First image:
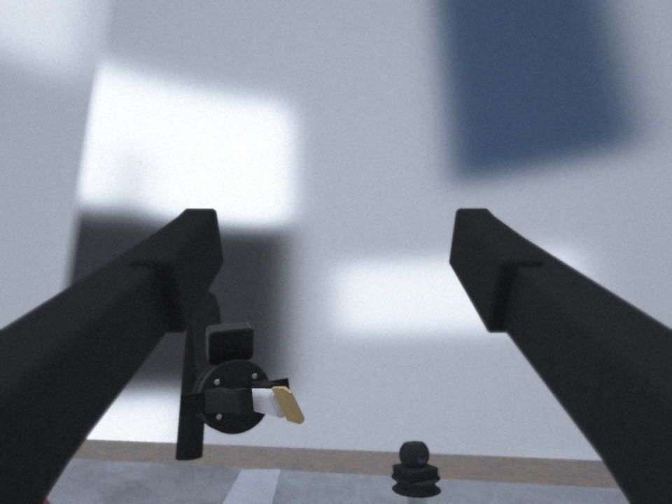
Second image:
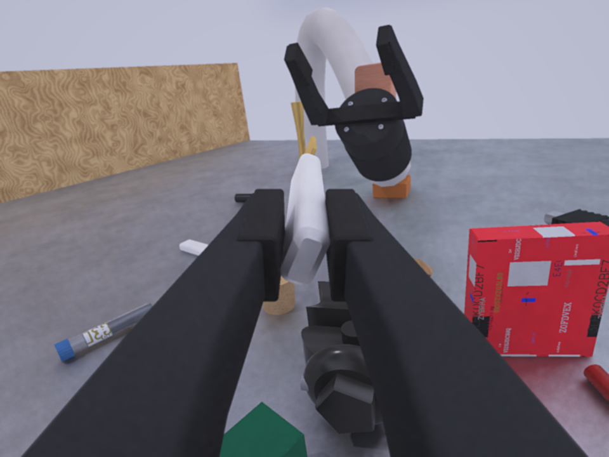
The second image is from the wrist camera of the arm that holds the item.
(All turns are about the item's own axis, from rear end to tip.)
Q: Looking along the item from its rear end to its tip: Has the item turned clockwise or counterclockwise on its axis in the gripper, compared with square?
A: clockwise
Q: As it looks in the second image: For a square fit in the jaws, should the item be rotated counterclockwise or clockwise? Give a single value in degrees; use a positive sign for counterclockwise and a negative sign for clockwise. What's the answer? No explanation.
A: 21.1
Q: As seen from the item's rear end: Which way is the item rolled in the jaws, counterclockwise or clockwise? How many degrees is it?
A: 21.1° clockwise
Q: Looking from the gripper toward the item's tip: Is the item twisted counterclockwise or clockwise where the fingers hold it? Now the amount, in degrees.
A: 21.1° clockwise
